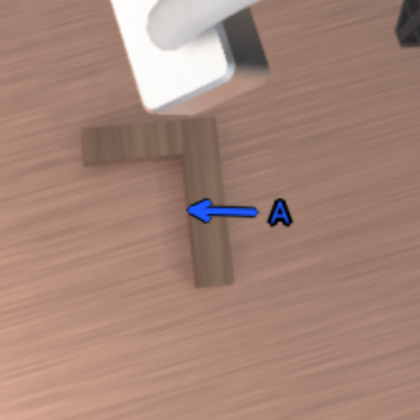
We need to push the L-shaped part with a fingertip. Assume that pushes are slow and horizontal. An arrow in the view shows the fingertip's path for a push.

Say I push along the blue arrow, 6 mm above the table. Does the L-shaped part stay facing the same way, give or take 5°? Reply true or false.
false

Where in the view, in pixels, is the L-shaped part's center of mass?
[177, 180]

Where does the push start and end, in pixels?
From [254, 212] to [192, 210]
